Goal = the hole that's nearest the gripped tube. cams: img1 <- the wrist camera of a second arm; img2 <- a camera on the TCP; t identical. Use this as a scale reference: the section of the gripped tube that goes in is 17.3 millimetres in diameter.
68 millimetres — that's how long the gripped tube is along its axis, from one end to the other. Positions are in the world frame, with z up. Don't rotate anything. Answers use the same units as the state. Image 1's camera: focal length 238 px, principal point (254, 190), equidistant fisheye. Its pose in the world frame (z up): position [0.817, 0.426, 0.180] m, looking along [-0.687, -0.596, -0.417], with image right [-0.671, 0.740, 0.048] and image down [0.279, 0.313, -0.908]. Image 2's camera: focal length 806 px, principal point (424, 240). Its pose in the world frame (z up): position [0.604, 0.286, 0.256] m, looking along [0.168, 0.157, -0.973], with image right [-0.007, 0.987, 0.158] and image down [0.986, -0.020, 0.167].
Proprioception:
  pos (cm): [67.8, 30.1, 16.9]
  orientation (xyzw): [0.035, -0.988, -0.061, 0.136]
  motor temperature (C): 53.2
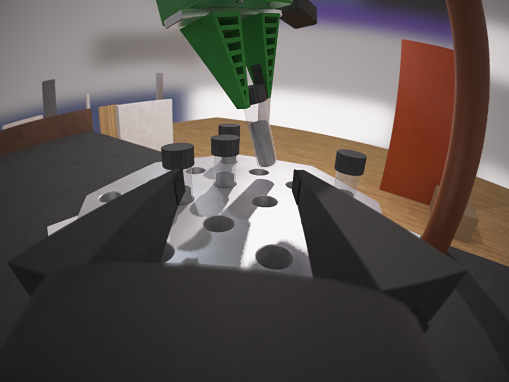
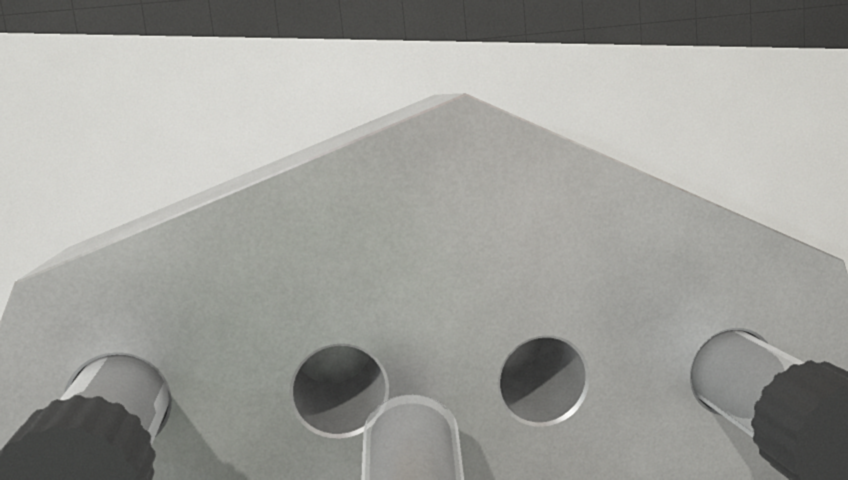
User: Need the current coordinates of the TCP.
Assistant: [67.8, 30.1, 16.9]
